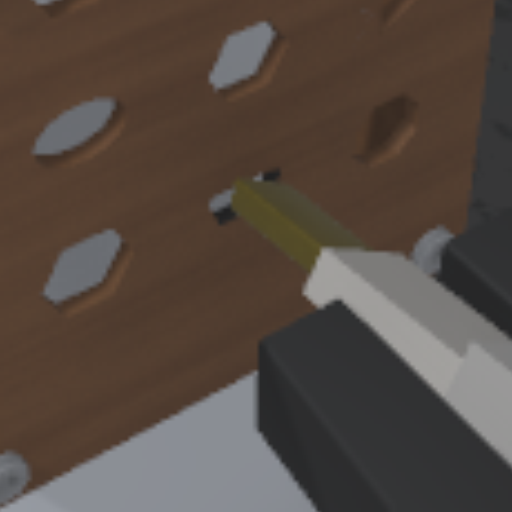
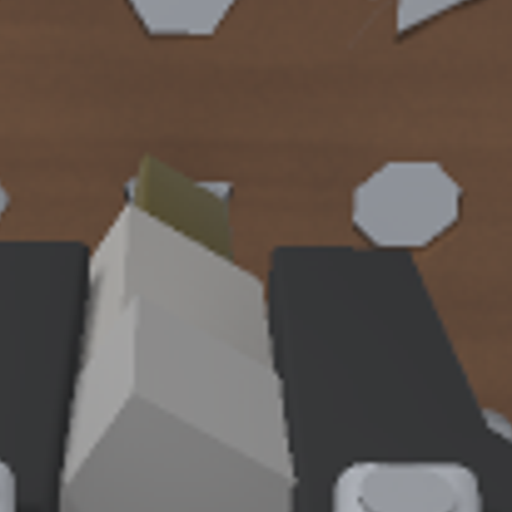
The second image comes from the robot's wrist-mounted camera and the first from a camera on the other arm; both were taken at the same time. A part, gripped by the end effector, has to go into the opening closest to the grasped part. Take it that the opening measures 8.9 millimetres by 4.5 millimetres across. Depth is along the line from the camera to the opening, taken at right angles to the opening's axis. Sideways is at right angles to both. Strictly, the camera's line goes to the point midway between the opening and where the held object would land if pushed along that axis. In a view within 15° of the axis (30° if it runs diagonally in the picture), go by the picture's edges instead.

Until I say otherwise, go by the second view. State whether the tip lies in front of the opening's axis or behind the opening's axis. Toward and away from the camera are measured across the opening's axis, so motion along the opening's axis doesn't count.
in front
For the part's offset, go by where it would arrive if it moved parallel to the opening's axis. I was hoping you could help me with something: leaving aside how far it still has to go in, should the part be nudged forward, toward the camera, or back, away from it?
back
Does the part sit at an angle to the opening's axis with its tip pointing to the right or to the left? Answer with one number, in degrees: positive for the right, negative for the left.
-1
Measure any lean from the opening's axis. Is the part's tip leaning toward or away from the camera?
It's leaning away from the camera.
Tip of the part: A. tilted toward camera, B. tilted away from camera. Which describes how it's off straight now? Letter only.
B
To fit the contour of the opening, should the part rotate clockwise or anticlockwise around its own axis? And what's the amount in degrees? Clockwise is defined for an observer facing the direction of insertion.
anticlockwise, 32 degrees
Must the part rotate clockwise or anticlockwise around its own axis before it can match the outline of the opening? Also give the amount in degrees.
anticlockwise, 32 degrees
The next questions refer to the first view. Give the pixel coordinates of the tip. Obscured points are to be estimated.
(255, 195)
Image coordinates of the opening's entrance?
(245, 198)
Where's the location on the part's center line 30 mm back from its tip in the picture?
(455, 356)
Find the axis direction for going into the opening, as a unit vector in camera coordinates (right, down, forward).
[-0.59, -0.50, 0.63]
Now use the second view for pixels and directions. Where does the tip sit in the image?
(175, 194)
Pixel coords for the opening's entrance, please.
(177, 206)
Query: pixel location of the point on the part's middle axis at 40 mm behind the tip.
(179, 440)
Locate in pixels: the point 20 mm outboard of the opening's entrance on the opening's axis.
(174, 333)
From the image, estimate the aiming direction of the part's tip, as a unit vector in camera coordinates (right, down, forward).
[-0.02, -0.40, 0.92]
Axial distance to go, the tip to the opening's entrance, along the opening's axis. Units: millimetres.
2 mm
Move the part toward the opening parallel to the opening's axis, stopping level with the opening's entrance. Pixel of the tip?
(175, 183)
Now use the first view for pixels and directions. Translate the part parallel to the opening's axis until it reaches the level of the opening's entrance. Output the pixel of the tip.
(244, 184)
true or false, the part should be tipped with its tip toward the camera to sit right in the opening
true
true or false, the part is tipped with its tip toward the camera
false
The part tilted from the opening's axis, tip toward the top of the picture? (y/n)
no
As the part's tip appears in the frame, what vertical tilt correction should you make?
Tip tilted up
